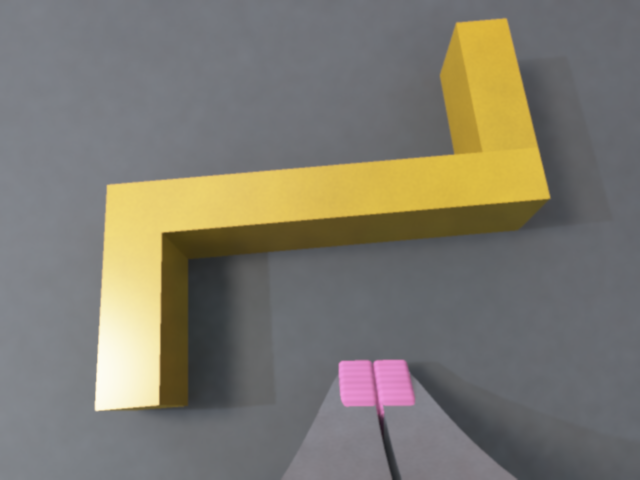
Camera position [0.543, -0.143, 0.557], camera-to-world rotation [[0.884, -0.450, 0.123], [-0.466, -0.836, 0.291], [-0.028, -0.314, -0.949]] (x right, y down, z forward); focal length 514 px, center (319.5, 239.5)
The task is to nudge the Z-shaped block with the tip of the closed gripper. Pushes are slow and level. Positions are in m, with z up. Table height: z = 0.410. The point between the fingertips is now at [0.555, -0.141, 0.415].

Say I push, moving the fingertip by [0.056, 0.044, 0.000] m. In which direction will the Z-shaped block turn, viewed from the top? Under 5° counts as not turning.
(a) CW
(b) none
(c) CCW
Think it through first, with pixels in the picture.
The push goes from [372, 383] to [462, 162].
In the picture, it goes mostly up.
The center of mass is at [325, 209]. Projected to the push's height, it's at [326, 218].
The push's line passes right of the center of mass.
Pushing up, right of the center of mass, turns it counterclockwise.
Answer: c

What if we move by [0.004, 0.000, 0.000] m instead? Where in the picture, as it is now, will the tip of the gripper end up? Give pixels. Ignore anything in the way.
[384, 376]
